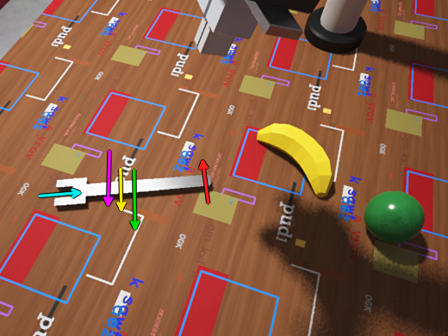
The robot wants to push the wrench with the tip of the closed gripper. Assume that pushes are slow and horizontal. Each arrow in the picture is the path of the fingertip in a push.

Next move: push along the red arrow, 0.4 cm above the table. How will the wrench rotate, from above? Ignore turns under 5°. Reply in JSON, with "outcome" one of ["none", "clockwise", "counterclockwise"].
{"outcome": "counterclockwise"}

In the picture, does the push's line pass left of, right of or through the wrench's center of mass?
Right of it

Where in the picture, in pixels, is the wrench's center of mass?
(127, 188)

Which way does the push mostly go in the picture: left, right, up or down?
up
